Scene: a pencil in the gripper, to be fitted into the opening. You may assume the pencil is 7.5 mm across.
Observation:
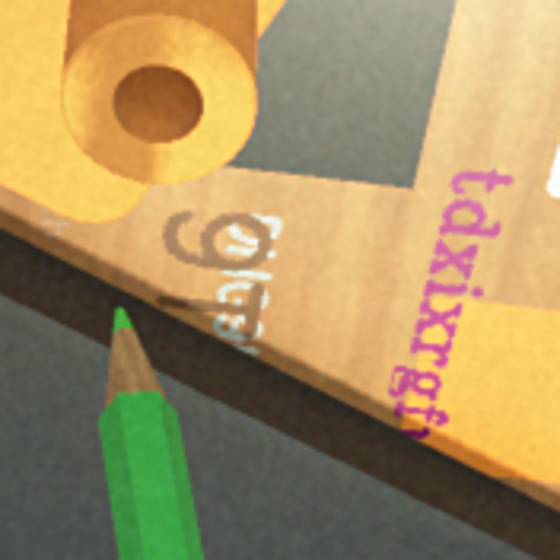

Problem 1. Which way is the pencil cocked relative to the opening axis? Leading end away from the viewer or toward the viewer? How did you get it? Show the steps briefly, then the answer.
Leading end at (119, 310)
20 mm back along its center line: (145, 464)
If it were straight, that would be at (110, 451)
The difference has a component of 13.2 px away from the viewer
At about 8.02 px/mm, that's 13.2 / 8.02 = 1.6 mm
Its tail end leans asin(1.6 / 20) = 5° that way, so its leading end points toward the viewer
So: toward
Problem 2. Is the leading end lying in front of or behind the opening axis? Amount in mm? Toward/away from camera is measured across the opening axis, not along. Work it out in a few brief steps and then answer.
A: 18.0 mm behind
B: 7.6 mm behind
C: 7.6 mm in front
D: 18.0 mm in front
Leading end at (119, 310), opening at (158, 104)
Gap along the axis ≈ 8.2 mm
Pushed straight in, it lands at (123, 257)
Its miss has a component of 154.9 px away from the viewer
Scale that way ≈ 8.62 px/mm
Offset = 154.9 / 8.62 = 18.0 mm
So: A
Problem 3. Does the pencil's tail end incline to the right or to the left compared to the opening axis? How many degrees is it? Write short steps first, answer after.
Leading end at (119, 310)
20 mm back along its center line: (145, 464)
If it were straight, that would be at (110, 451)
The difference has a component of 36.1 px to the right
At about 10.91 px/mm, that's 36.1 / 10.91 = 3.3 mm
Its tail end leans asin(3.3 / 20) = 9° that way, so its leading end points to the left
So: 9 deg right
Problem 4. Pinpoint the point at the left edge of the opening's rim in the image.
(112, 101)
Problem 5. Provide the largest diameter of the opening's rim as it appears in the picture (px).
92
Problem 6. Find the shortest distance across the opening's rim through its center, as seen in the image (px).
78
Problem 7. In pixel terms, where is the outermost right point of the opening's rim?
(204, 108)
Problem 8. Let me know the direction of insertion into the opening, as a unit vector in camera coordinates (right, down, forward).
[0.00, -0.77, 0.64]
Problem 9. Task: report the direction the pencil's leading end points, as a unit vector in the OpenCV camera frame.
[-0.16, -0.82, 0.55]
